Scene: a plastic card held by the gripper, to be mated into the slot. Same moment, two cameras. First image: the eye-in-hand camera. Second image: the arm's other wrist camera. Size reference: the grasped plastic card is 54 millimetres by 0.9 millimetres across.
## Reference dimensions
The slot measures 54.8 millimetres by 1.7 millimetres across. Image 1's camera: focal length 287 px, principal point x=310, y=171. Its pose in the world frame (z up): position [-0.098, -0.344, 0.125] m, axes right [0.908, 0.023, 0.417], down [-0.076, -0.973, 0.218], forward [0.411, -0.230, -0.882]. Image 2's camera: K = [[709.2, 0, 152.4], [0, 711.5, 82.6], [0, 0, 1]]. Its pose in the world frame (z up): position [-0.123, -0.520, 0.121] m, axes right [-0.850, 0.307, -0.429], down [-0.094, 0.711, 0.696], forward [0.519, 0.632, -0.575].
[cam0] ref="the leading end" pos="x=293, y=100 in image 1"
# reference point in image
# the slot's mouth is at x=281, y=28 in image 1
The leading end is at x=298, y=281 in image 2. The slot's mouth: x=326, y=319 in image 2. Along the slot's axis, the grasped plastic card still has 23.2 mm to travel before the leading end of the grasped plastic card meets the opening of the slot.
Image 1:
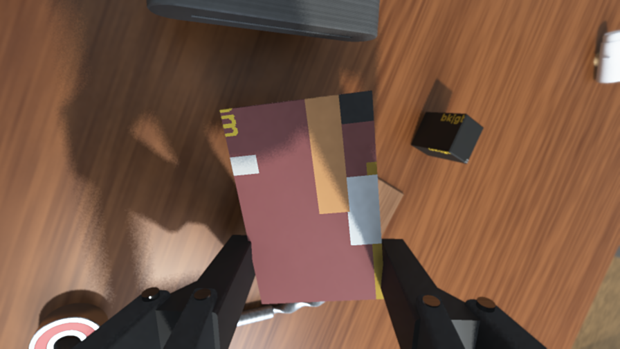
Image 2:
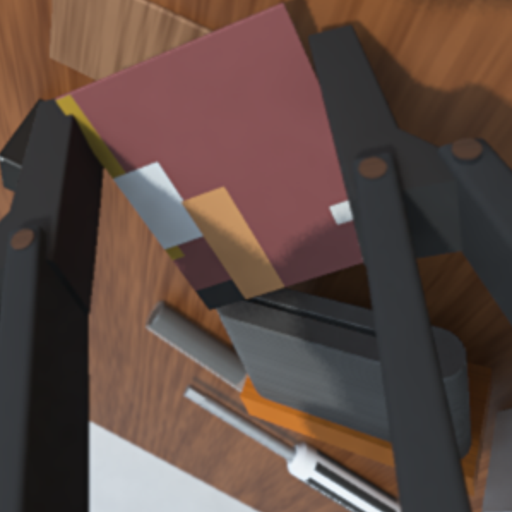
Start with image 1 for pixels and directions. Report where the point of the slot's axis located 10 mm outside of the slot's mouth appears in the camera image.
x=281, y=60
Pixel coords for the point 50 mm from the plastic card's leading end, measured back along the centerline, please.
x=311, y=227
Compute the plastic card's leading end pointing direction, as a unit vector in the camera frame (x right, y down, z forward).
[-0.13, -0.95, -0.29]
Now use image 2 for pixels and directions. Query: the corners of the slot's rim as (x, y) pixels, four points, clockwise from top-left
x=245, y=294, x=420, y=342, x=418, y=347, x=243, y=299
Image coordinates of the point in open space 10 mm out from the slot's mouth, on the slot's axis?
x=320, y=302
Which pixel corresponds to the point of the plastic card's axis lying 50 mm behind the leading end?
x=229, y=163
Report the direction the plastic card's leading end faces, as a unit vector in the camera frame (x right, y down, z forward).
[0.44, 0.72, 0.54]
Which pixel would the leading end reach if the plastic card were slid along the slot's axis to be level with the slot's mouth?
x=311, y=323
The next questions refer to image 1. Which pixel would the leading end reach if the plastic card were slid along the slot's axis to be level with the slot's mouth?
x=294, y=27
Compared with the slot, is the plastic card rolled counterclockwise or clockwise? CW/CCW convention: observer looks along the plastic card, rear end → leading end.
counterclockwise
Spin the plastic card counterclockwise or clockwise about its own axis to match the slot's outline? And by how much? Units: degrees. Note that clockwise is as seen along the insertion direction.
clockwise, 29.8°
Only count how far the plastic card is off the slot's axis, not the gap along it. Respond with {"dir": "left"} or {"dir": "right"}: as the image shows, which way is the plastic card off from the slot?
{"dir": "right"}
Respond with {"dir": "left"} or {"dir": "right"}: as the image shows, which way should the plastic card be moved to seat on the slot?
{"dir": "left"}
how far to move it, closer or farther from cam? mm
farther, 1.0 mm
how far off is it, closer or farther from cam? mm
closer, 1.0 mm
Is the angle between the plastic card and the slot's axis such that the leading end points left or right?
left
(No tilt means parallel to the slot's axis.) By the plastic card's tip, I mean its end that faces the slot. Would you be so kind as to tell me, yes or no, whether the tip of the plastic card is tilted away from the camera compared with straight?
No
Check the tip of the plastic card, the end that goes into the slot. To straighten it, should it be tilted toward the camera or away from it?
Away from it
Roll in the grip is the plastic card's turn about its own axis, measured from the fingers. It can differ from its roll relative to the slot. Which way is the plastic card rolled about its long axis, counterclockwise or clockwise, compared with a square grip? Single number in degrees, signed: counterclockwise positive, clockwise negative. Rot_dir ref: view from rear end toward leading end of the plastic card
3.2
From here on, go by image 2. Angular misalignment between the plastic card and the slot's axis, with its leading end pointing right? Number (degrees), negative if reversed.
7.9
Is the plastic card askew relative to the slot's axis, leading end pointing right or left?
right
